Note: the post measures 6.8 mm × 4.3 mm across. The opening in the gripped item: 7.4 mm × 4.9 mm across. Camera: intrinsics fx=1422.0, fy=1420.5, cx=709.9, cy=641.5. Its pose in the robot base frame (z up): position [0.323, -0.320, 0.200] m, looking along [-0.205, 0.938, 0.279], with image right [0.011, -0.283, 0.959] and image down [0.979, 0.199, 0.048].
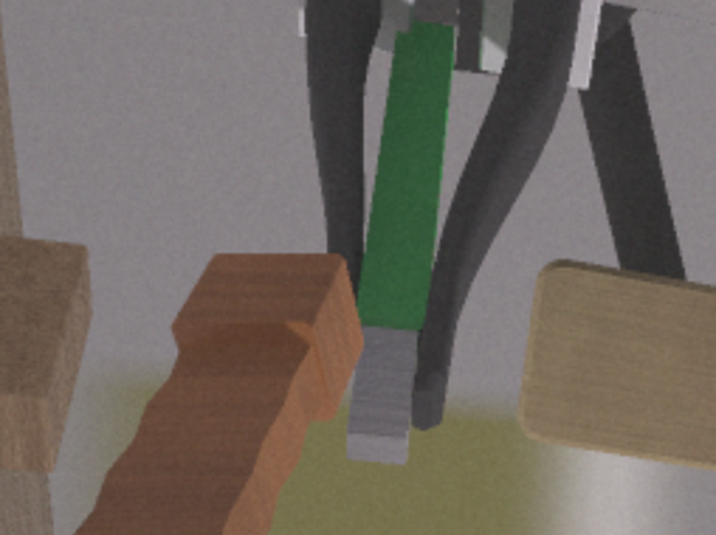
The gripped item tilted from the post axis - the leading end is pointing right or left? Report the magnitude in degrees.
Right, 9°

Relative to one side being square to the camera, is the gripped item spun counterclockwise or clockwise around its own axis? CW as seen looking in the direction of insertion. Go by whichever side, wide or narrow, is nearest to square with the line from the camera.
Counterclockwise

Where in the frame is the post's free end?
(376, 449)

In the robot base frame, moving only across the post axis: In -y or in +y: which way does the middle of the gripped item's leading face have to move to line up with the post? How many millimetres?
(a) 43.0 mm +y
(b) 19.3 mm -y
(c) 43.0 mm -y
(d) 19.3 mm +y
d

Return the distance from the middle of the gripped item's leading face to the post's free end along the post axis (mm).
1.9 mm

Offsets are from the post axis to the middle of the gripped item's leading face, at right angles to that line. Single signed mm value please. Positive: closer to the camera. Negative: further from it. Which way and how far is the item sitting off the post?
21.0

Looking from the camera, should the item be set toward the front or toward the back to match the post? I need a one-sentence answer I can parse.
It should be set toward the back.

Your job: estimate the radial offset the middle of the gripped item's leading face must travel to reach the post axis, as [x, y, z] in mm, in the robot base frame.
[9.9, 19.3, 10.0]

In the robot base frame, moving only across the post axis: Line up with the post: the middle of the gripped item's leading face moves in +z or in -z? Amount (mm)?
+z, 10.0 mm

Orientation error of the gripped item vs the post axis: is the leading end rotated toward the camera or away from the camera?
Away

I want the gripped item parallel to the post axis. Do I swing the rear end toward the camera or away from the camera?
Away

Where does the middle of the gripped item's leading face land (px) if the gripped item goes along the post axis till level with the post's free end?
(292, 289)

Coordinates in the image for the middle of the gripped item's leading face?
(290, 301)

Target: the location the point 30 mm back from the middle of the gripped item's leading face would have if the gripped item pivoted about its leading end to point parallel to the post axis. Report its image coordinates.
(249, 518)

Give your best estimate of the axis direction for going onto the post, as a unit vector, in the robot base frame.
[-0.90, 0.42, 0.08]

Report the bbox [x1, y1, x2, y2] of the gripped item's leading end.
[210, 251, 366, 347]

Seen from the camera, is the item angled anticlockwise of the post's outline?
Yes

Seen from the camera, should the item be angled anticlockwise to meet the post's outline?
No
